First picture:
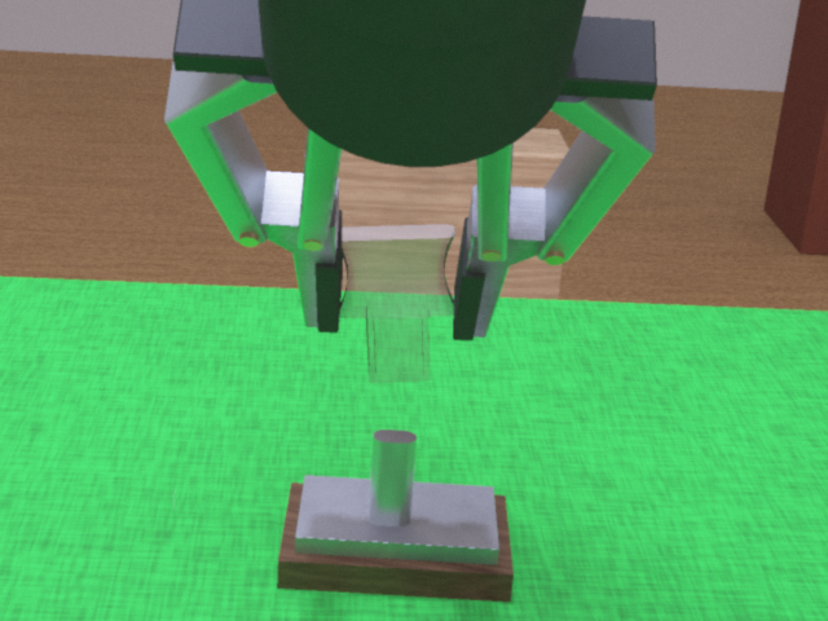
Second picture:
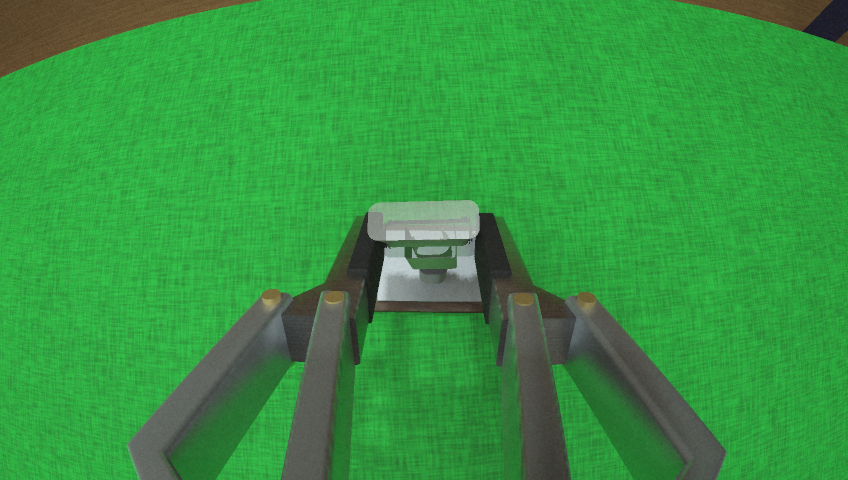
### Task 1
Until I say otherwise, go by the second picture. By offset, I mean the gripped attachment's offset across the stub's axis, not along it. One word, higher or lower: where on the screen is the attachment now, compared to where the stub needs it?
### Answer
higher

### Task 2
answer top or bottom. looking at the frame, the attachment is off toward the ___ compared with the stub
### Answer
top

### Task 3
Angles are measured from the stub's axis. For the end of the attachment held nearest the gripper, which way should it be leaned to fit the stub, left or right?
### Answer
right

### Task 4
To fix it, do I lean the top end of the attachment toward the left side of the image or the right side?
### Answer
Right side

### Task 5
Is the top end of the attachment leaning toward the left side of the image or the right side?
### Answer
Left side
